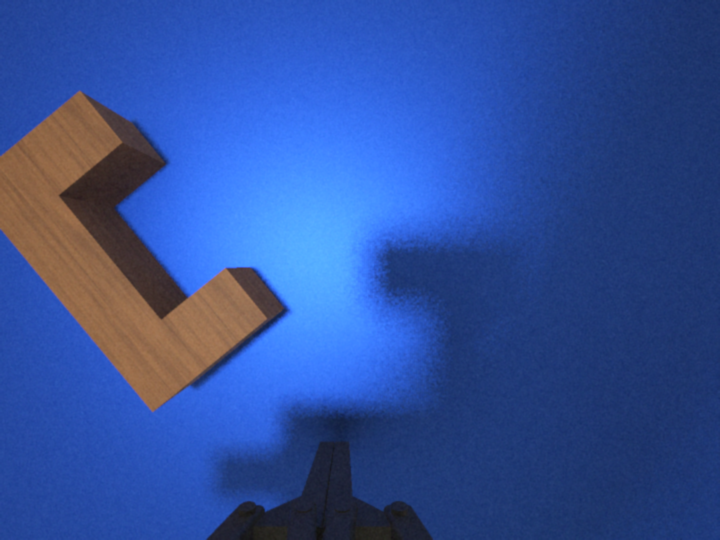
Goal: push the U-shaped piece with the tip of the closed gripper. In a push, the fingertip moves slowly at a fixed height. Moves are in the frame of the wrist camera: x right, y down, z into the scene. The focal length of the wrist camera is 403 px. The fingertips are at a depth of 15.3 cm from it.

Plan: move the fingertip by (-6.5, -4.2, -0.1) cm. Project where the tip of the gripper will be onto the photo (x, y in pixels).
(161, 350)

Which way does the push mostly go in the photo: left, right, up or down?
left

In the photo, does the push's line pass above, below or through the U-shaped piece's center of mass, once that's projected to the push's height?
Below it

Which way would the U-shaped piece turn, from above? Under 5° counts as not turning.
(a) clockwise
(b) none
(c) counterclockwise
a

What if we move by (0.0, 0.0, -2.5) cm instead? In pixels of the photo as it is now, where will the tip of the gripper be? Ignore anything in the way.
(329, 498)
